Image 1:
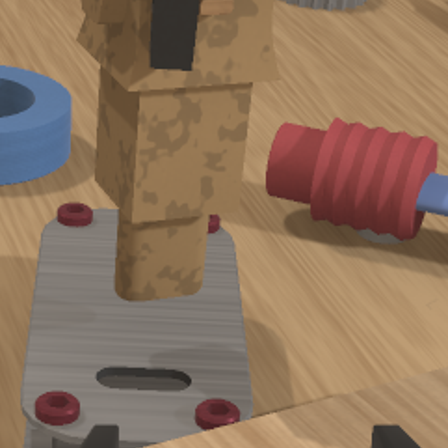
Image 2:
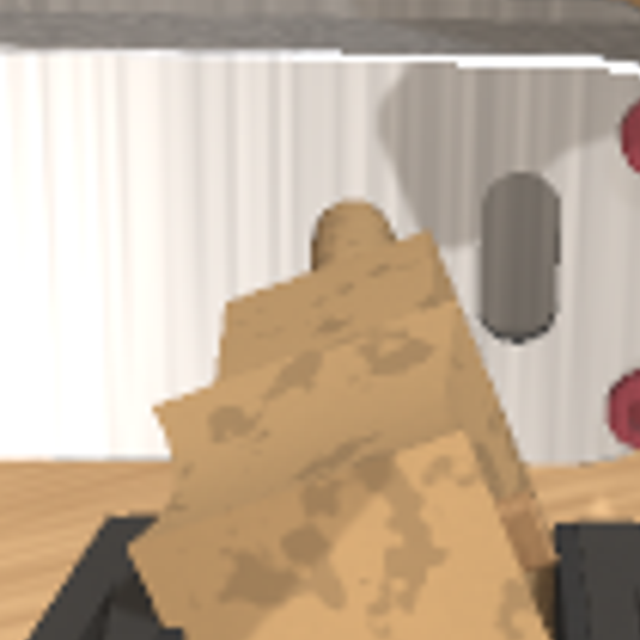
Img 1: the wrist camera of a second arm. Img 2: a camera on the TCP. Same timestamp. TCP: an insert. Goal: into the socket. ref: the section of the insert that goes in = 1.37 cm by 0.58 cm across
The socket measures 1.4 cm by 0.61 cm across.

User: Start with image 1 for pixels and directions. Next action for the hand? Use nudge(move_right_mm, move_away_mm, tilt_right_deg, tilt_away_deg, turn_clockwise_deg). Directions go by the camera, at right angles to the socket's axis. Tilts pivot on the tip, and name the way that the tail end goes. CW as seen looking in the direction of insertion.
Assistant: nudge(-1.3, -11.1, -1, 0, 22)

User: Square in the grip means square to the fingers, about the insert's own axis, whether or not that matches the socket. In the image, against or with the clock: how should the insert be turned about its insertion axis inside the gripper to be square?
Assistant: with the clock

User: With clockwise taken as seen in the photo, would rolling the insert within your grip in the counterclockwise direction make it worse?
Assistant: Yes
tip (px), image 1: [158, 289]
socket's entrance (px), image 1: [143, 378]
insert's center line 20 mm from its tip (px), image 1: [168, 161]
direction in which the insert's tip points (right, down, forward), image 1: [-0.07, 0.81, 0.58]
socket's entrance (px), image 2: [519, 259]
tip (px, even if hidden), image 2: [372, 282]
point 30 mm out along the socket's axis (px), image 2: [538, 438]
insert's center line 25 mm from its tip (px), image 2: [369, 435]
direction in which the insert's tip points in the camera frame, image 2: [-0.04, -0.43, 0.90]
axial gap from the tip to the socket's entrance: 0.9 cm
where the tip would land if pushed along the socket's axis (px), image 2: [373, 236]
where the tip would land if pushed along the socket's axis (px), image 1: [154, 341]
